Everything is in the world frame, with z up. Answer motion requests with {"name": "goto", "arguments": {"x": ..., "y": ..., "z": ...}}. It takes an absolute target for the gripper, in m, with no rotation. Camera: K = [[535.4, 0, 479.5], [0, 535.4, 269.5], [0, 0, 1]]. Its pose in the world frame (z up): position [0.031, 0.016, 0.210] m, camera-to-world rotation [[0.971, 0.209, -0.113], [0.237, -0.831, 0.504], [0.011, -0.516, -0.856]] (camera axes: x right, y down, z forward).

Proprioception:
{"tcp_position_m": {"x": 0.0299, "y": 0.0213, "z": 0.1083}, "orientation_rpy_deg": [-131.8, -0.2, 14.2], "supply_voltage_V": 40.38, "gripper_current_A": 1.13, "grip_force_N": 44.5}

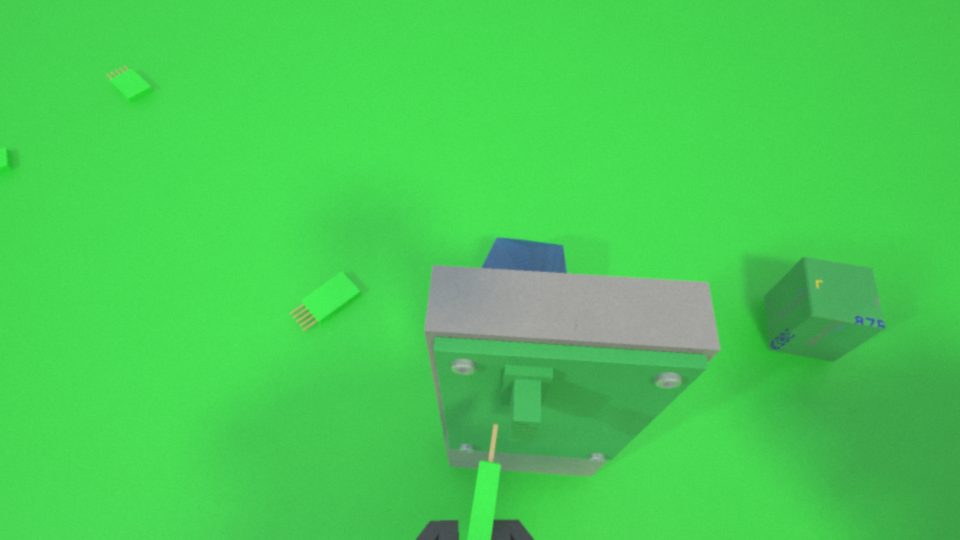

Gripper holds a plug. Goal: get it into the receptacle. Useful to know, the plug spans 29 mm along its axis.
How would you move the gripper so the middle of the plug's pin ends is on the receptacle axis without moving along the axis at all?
{"name": "goto", "arguments": {"x": 0.0355, "y": 0.0223, "z": 0.1044}}
